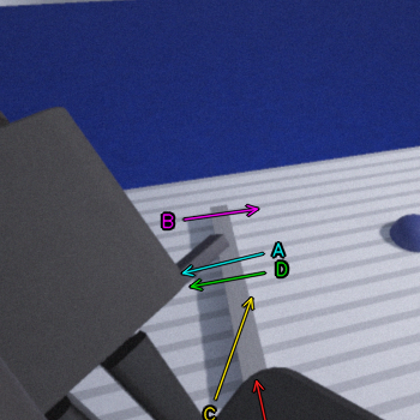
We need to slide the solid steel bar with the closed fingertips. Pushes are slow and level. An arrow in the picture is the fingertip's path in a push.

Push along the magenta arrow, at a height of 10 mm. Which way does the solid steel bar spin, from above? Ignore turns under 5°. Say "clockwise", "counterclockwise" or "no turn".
clockwise
